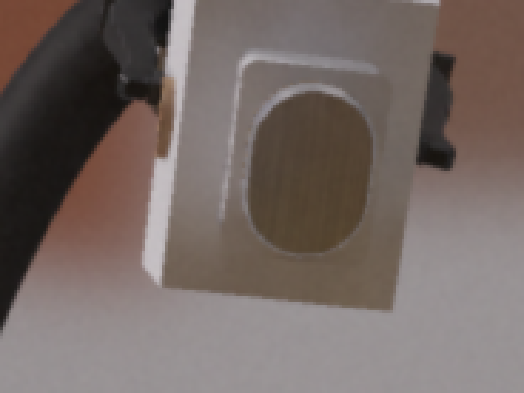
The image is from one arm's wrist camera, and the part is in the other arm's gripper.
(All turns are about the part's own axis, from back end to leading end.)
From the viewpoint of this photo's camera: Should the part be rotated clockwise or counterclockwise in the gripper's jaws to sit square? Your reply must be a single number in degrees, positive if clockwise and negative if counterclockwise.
5.6
